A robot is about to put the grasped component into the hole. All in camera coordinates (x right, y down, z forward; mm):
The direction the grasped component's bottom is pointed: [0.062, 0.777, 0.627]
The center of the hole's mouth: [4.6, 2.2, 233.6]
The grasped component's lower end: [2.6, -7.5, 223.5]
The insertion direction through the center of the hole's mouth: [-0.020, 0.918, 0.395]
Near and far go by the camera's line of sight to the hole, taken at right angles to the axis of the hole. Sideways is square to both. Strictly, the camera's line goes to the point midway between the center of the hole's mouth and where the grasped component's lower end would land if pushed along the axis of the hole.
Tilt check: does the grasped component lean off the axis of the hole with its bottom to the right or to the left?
right
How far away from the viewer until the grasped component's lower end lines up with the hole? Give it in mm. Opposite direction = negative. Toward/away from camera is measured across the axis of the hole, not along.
+5.6
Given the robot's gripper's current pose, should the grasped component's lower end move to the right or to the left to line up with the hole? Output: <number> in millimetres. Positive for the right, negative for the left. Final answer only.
+2.2
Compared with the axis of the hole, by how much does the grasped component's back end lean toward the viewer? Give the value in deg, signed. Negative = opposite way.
+16
